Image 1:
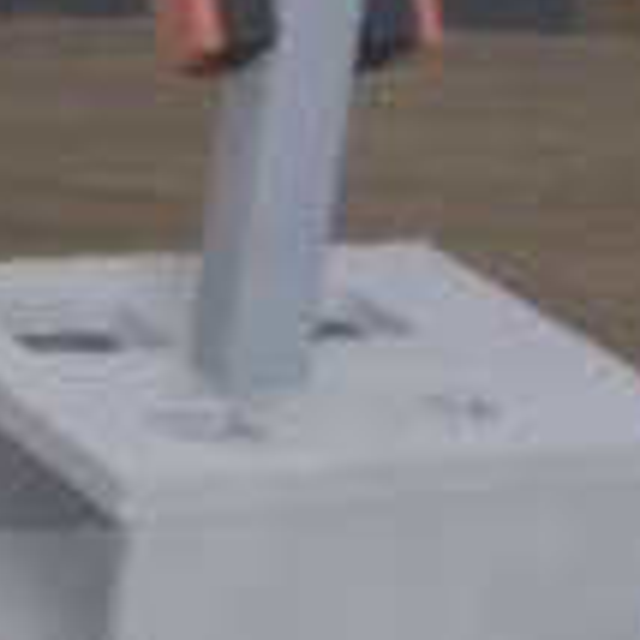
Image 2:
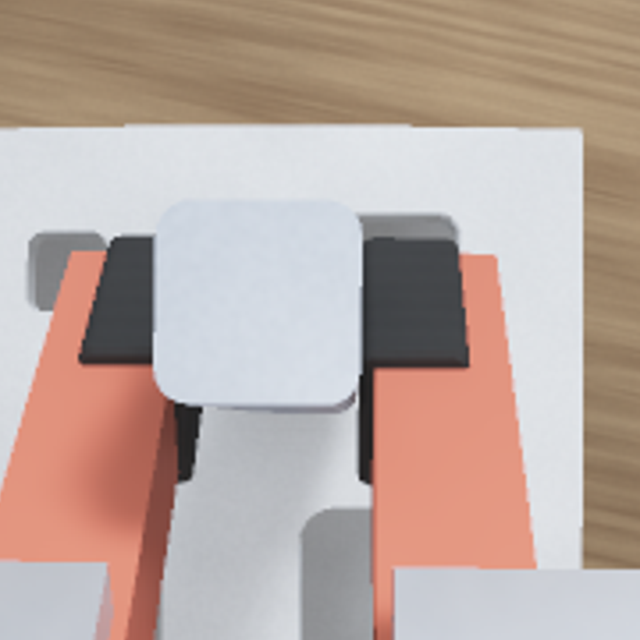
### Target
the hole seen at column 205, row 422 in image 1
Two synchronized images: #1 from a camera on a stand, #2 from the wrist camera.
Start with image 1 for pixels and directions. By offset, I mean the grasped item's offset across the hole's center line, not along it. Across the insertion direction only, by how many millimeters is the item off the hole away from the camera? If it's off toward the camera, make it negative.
+14.6 mm
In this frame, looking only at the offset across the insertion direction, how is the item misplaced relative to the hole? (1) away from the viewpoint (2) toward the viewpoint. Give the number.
1
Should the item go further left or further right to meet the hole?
left
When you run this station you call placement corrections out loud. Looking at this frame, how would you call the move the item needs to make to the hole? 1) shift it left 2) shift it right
1
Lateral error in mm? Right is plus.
4.5 mm
